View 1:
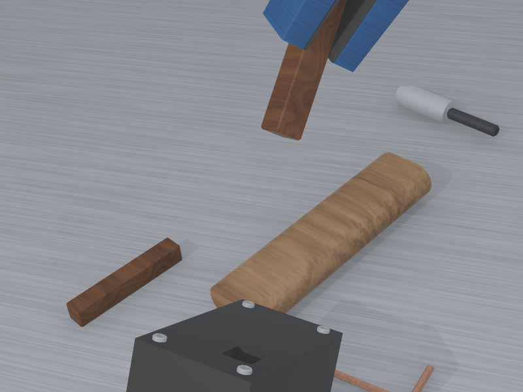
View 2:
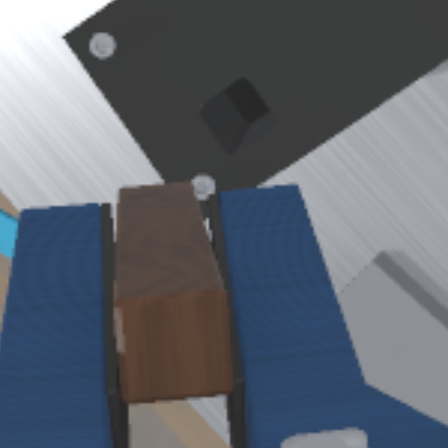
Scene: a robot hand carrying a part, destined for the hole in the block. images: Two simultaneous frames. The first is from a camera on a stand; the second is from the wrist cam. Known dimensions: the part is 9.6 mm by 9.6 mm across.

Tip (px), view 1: (280, 134)
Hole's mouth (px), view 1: (244, 355)
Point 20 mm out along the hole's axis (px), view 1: (255, 295)
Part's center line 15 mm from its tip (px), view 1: (295, 87)
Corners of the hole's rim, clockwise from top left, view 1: (220, 353), (237, 345), (267, 356), (251, 364)
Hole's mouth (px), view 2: (237, 117)
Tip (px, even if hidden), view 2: (158, 220)
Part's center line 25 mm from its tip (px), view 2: (163, 263)
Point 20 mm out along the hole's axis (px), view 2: (222, 142)
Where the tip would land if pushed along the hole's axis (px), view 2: (231, 108)
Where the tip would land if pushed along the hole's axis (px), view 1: (238, 353)
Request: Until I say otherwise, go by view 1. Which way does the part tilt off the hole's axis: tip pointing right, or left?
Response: Left
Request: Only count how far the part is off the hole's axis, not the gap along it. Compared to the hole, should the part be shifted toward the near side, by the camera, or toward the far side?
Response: Toward the near side, 0.8 mm.
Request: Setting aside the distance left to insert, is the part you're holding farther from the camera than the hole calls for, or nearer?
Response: Farther
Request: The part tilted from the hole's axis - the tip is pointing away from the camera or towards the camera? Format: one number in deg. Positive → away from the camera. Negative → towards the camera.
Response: -11
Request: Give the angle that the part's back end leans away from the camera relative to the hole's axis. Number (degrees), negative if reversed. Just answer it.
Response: 11
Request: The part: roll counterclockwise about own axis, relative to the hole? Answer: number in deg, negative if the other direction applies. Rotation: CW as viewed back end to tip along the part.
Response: -30
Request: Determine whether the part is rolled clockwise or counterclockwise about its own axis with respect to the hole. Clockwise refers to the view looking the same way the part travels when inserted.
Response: Clockwise
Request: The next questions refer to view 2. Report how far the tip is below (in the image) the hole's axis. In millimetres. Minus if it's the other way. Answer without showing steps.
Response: -1.6
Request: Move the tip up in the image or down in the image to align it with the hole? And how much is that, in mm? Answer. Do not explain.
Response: 1.6 mm down
